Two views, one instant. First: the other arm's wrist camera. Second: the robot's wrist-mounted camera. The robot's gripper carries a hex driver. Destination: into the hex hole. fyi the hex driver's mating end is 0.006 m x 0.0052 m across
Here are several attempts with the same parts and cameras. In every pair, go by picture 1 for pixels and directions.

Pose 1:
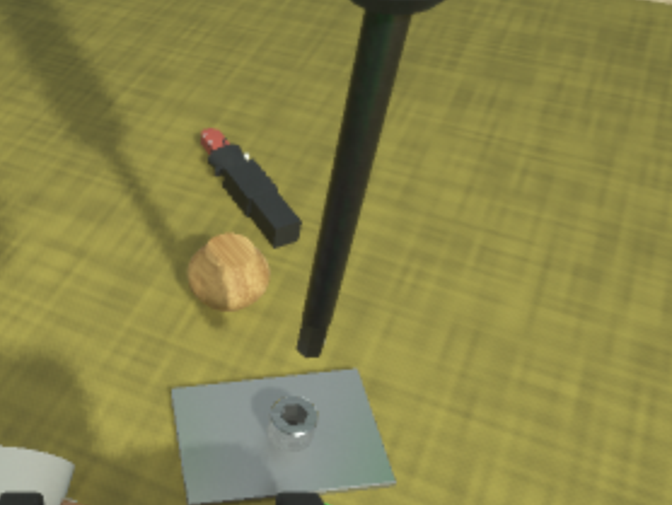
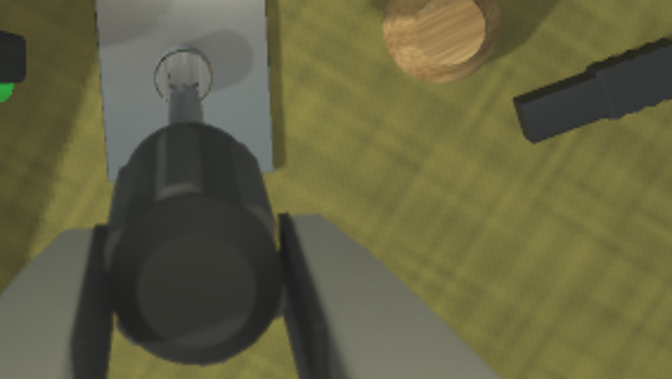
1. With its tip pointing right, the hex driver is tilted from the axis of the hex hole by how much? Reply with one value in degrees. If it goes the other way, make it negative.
0

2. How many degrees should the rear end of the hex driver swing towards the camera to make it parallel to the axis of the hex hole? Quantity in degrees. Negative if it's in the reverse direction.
0

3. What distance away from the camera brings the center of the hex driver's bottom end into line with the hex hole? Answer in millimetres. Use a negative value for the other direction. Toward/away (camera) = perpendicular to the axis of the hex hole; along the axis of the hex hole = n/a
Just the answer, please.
0.0

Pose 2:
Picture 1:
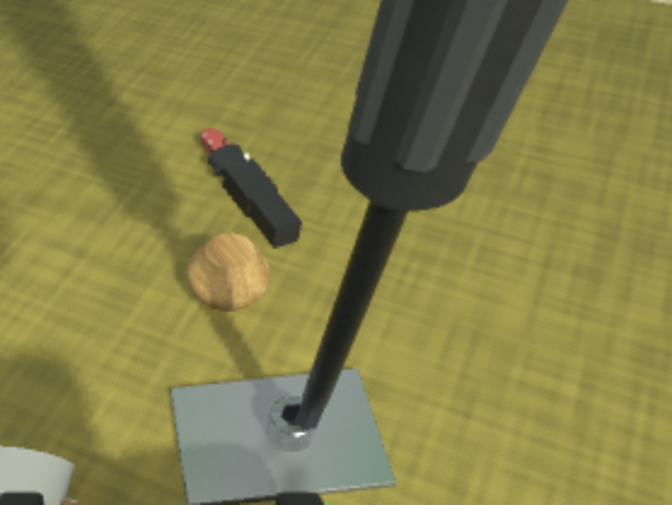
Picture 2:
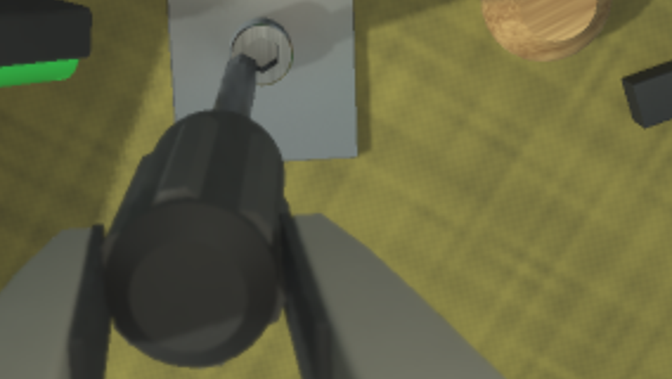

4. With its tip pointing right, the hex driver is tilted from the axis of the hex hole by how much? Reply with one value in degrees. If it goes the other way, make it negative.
-3

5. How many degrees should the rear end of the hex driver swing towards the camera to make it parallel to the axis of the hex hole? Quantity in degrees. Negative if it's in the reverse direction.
-3

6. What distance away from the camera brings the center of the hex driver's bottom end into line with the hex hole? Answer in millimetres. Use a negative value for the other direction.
+2.6

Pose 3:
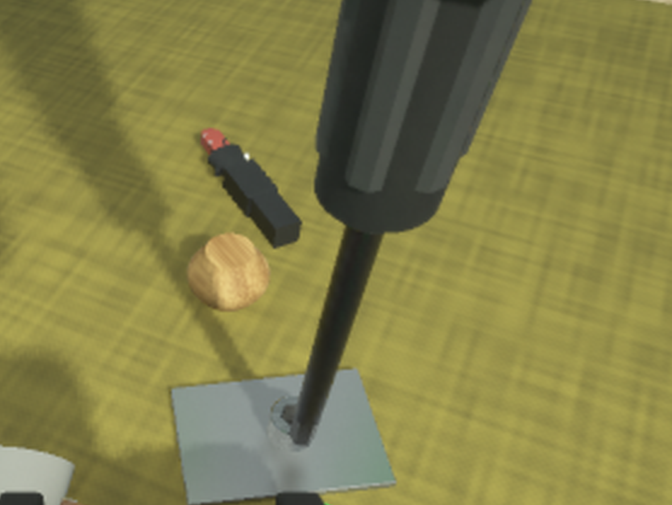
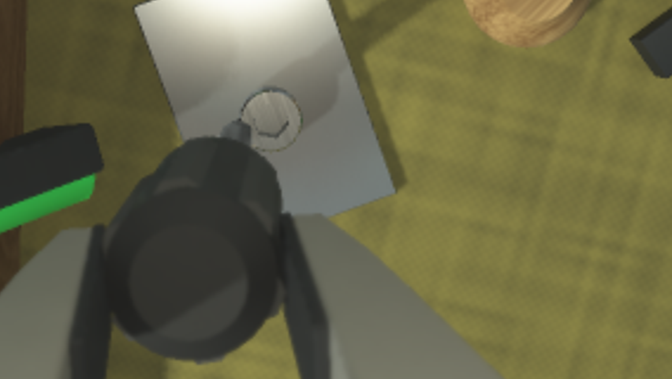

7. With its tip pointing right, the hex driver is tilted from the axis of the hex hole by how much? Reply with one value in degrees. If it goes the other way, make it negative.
-1

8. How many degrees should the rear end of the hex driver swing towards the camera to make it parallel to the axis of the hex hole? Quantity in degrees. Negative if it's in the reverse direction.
-2

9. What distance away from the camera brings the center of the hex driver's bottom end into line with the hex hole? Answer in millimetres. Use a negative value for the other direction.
+5.9

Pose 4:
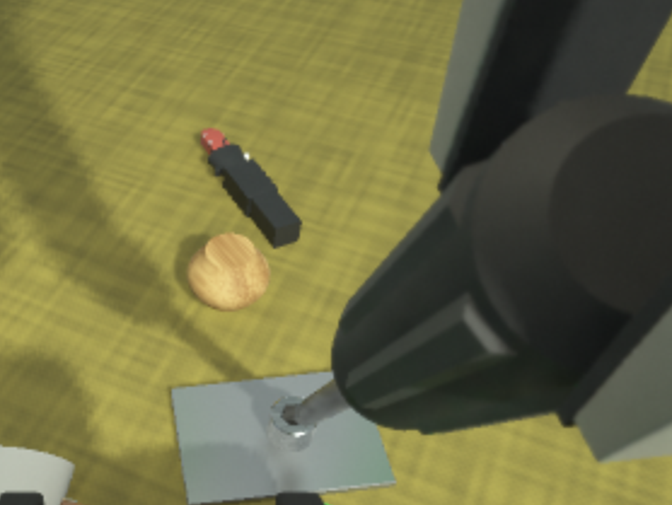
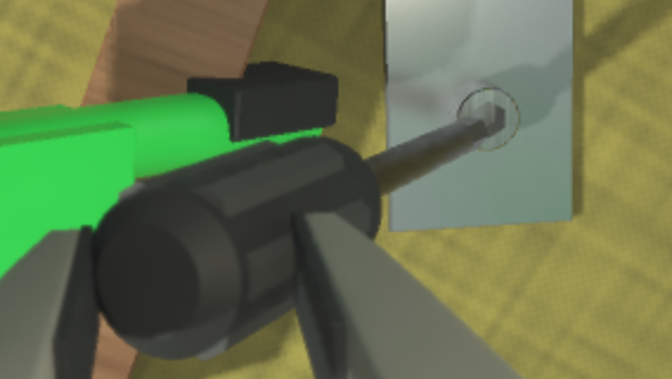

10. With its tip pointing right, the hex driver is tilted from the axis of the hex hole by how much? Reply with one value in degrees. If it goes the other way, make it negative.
-7

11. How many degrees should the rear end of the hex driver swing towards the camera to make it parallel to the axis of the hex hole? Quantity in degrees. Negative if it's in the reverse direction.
-27

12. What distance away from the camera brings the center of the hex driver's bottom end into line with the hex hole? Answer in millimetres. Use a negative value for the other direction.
+3.3
